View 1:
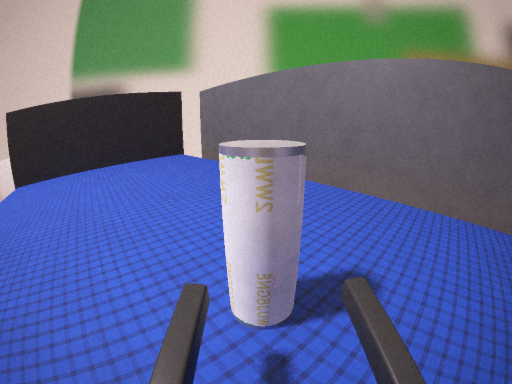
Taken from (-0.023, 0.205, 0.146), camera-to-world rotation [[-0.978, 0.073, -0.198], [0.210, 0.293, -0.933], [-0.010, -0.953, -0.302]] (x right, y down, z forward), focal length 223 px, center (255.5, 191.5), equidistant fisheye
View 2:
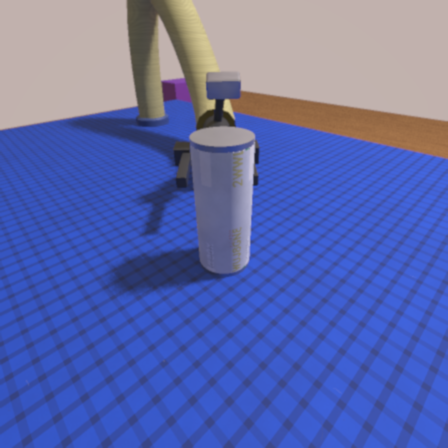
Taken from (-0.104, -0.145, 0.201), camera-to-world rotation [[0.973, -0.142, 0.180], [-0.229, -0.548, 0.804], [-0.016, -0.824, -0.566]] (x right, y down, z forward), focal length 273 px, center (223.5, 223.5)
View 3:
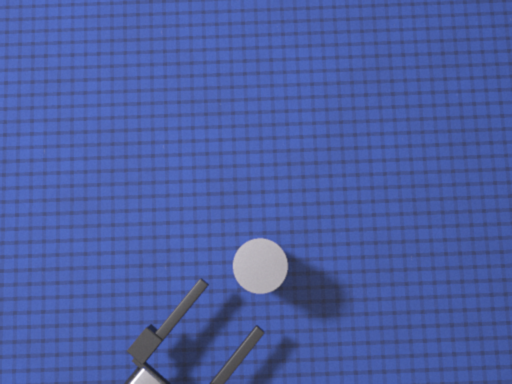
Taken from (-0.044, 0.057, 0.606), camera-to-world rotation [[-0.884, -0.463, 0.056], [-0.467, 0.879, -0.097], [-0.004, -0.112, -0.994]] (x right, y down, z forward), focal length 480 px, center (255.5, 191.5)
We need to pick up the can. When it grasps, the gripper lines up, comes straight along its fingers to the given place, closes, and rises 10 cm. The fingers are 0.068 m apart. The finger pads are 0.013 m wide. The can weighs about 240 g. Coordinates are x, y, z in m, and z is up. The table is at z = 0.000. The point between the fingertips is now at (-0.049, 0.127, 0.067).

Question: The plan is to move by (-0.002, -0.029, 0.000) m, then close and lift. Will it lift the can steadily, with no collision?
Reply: No.

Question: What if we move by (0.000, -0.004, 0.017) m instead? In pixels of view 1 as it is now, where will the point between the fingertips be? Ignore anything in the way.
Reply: (275, 262)

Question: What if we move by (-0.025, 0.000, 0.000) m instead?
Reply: (321, 284)

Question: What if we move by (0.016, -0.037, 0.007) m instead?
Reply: (234, 247)

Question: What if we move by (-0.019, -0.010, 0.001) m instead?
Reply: (305, 273)
